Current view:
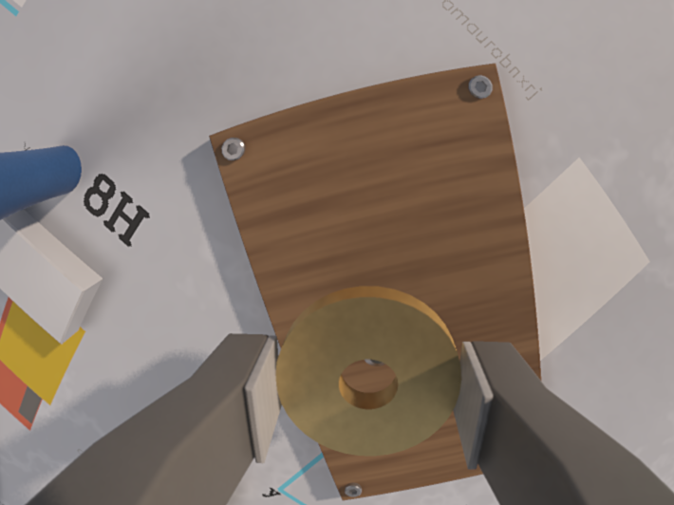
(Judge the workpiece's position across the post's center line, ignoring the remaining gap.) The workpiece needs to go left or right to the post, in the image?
Right
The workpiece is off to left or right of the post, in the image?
Left
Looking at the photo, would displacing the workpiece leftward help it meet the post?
No
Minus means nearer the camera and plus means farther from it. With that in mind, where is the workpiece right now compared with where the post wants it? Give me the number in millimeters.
+0.9 mm
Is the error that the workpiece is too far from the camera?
Yes
